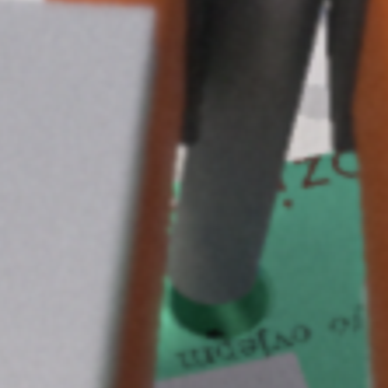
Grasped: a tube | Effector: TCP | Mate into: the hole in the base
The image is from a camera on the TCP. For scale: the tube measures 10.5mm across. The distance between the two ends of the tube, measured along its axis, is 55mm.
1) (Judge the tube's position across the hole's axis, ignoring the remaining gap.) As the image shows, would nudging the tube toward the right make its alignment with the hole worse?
No

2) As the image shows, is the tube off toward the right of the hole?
No

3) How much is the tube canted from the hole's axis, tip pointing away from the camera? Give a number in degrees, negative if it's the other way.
-7

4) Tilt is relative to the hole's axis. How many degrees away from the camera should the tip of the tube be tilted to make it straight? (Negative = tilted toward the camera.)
7°

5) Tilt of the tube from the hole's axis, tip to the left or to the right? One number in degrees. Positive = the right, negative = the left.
-6

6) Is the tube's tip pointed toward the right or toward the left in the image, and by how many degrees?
Toward the left, 6°

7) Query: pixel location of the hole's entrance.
(219, 294)

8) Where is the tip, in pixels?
(210, 268)

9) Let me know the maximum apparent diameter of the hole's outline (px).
100

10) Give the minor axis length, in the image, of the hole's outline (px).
82

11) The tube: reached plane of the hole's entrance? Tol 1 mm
no

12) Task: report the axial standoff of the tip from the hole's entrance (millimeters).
6

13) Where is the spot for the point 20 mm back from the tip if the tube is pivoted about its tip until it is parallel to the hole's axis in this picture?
(215, 163)

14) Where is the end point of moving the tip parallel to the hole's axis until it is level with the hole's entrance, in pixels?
(209, 294)
